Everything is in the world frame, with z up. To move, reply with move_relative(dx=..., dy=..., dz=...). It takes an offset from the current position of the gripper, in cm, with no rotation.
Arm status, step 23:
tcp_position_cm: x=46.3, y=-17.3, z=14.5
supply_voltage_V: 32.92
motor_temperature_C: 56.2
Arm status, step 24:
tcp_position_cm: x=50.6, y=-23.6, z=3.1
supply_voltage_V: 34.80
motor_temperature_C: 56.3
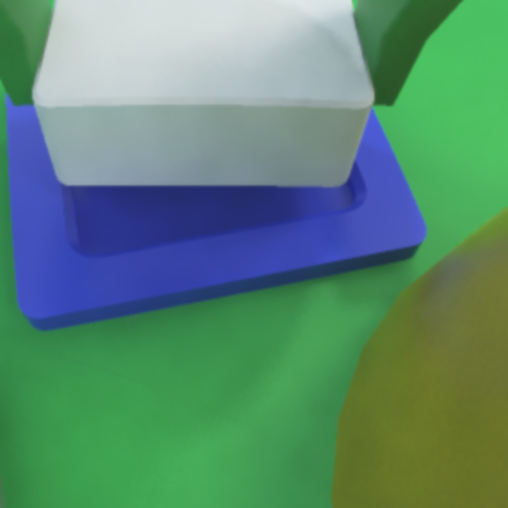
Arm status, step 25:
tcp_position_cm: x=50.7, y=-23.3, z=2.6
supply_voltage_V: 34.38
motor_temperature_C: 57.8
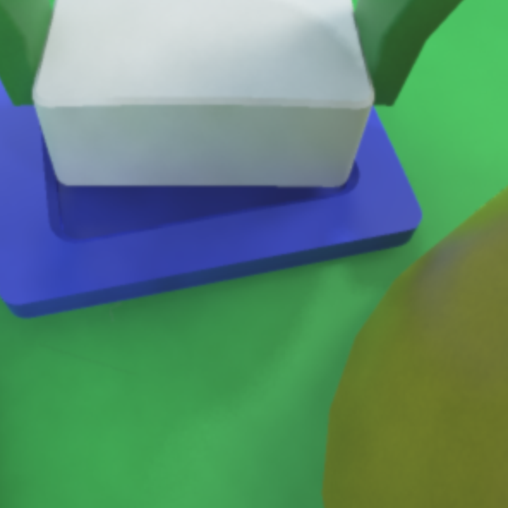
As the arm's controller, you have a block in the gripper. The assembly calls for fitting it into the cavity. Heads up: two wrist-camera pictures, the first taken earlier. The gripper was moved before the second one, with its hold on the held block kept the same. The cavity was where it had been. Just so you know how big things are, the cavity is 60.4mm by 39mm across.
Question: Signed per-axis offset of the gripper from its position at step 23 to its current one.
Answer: x=4.4, y=-6.0, z=-11.9
